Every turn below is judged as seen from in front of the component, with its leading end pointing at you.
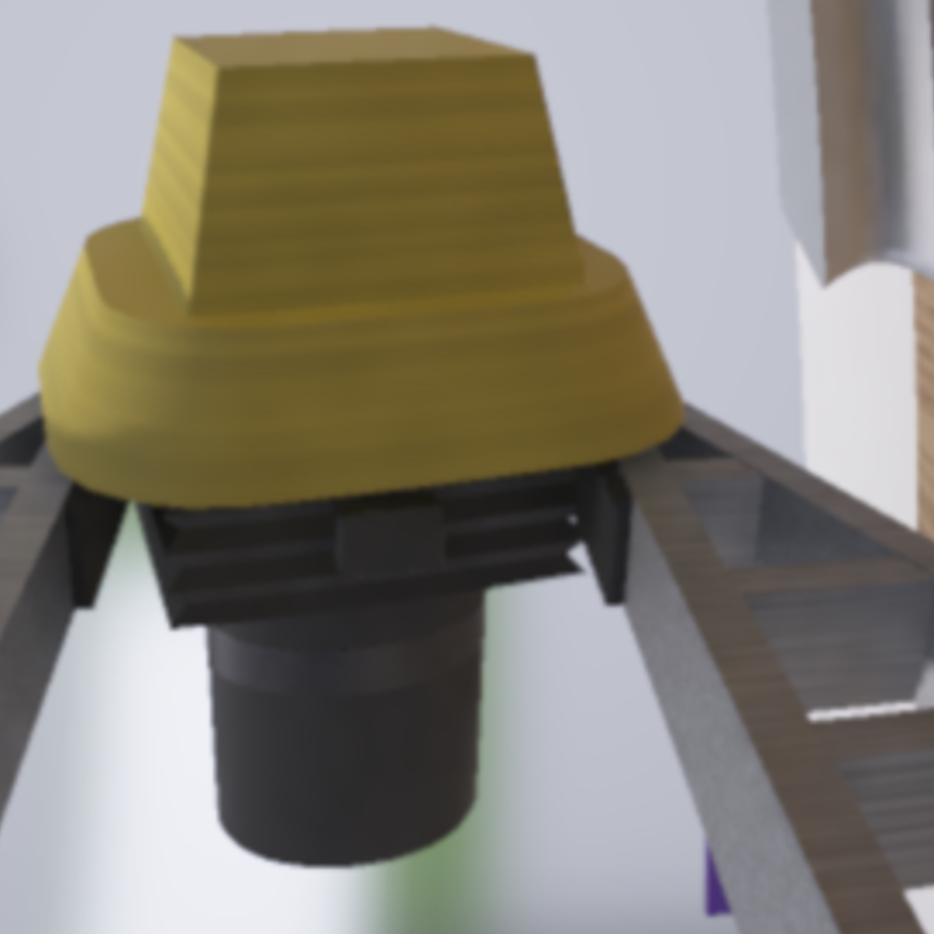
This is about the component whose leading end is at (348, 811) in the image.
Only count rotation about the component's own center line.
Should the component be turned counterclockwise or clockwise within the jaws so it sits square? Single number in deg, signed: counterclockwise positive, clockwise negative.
15

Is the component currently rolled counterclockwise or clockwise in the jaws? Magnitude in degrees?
clockwise, 15°
